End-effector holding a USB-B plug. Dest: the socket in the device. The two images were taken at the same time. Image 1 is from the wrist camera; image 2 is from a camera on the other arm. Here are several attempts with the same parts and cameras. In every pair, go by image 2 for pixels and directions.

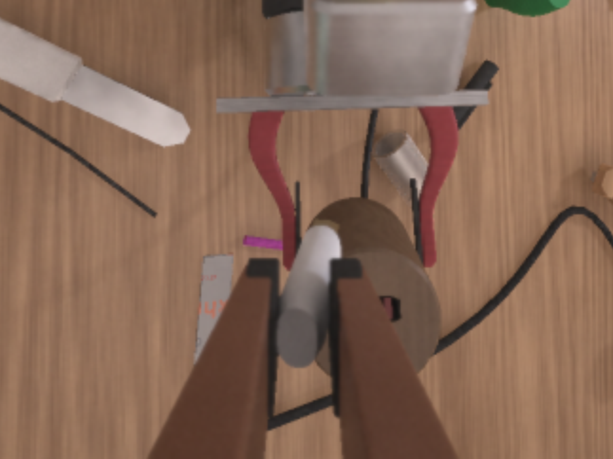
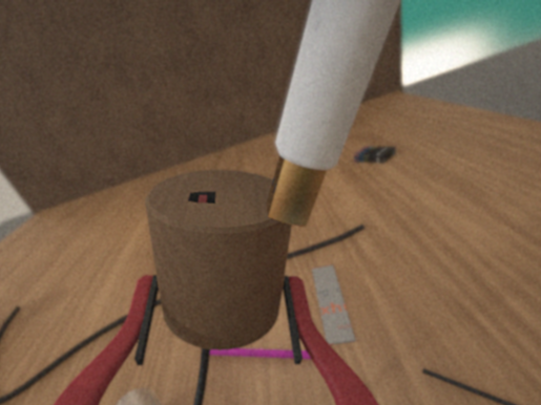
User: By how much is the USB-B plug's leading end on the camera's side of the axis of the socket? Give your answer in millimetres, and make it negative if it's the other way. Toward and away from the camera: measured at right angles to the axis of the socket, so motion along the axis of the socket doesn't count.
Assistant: 27
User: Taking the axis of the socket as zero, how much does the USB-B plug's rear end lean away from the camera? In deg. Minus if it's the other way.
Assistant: -1
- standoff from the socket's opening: 9 mm

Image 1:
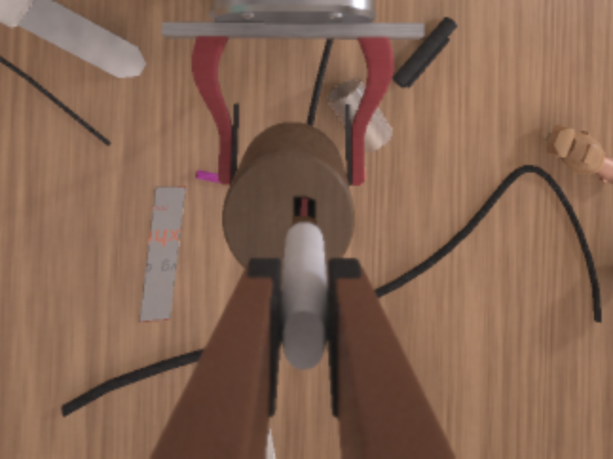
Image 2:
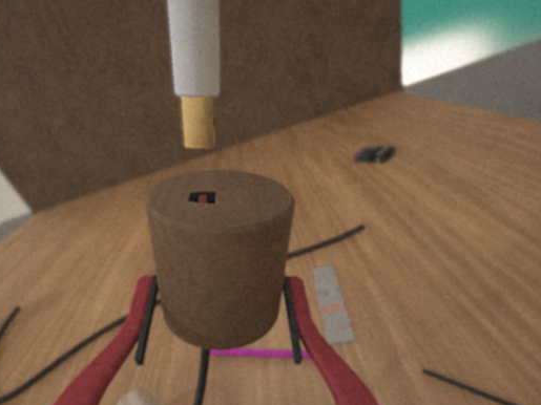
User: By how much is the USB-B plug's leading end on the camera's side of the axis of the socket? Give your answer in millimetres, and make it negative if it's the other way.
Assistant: 0
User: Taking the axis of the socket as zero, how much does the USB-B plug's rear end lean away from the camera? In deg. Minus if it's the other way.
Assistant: 0
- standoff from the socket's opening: 15 mm
